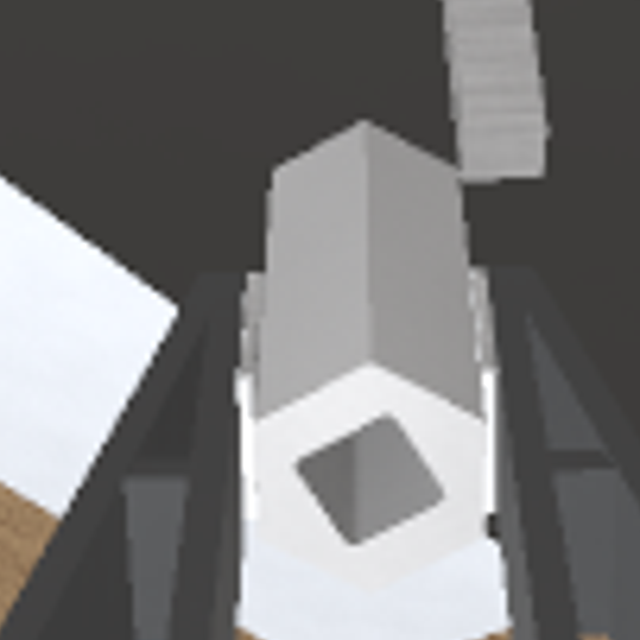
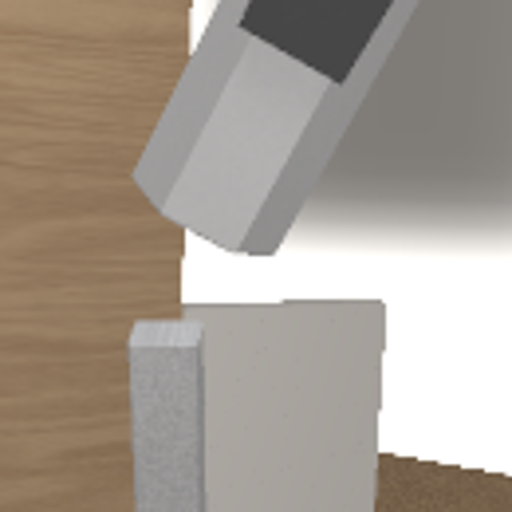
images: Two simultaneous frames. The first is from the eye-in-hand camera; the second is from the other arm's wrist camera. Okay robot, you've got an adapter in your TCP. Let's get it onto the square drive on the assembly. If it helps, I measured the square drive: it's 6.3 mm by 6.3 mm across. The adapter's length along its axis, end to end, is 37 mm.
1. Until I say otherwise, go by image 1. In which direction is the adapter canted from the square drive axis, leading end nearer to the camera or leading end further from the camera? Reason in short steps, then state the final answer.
If it were straight, the adapter would be seen about 53° from end-on
It's seen about 24° from end-on
Its rear end leans 53 - 24 = 29° nearer to the camera, so its leading end points further from the camera
Answer: Further
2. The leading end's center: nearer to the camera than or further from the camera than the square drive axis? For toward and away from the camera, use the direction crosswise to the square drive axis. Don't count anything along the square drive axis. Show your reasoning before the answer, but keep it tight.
Image 1: leading end at [365, 217], square drive at [503, 152]
Image 2: leading end at [202, 218], square drive at [166, 333]
Let g be the gap along the axis, d the offset away from image 1's camera, and s the offset to the right in image 1
s ≈ -10.7 mm
In image 1 it looks 3.4 mm out along the axis: 0.78 g + 0.62 d + 0.02 s = 3.4
In image 2 it looks 3.8 mm across the axis (right is positive): -1.0 d - 0.03 s = 3.8
Solving: g = 7.4 mm, d = -3.5 mm
Answer: Nearer
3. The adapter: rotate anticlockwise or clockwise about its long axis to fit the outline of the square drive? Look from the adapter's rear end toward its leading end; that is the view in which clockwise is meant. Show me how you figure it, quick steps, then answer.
Across its leading end, its midline runs from [280, 262] to [452, 171]
Matched to the square drive, that would run from [265, 219] to [464, 215]
So it's rolled about 29° anticlockwise
Answer: Clockwise
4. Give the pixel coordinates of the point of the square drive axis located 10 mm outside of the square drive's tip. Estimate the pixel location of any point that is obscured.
[516, 259]
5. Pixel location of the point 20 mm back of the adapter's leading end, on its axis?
[367, 343]
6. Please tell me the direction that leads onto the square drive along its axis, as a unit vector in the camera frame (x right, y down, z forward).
[-0.06, -0.80, 0.60]
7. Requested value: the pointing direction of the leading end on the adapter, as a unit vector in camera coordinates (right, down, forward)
[-0.01, -0.41, 0.91]
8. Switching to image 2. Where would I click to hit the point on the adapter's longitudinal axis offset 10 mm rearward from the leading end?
[253, 123]
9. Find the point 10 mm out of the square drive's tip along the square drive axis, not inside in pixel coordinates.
[163, 225]
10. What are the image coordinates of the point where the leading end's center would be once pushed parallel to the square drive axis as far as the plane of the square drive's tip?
[203, 293]
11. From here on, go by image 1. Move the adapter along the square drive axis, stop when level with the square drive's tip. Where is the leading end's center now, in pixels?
[359, 138]
